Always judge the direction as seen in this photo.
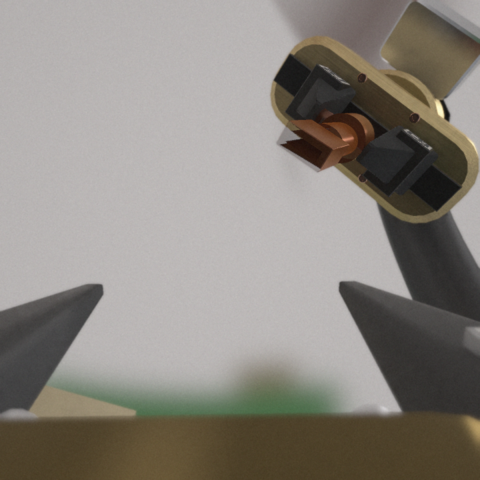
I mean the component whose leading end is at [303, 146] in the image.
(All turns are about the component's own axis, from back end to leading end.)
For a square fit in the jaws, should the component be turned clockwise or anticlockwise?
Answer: Clockwise
